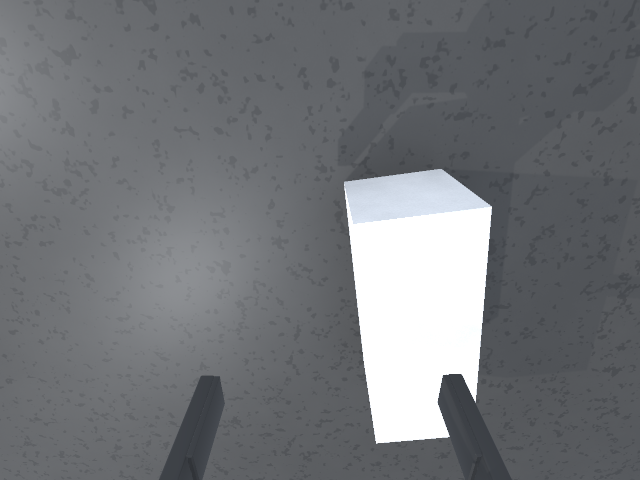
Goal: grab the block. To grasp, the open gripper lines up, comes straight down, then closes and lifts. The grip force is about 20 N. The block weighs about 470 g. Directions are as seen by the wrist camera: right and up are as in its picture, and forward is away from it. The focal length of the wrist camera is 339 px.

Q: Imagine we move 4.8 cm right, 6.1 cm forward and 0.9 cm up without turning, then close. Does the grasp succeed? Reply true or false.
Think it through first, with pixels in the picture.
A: Open fingertips: (341, 323) and (487, 322)
Their height above the table: 4.6 cm
Way in: clear.
The fingers overlap it by 1.8 cm from their tips.
Width at the pads: 5.8 cm
Once gripped, the pads press on it about 5° from head-on.
Weight: about 470 g
Center of mass: (408, 308), 0.2 cm horizontally from the middle of where it's gripped
The pads can hold that.
Answer: true
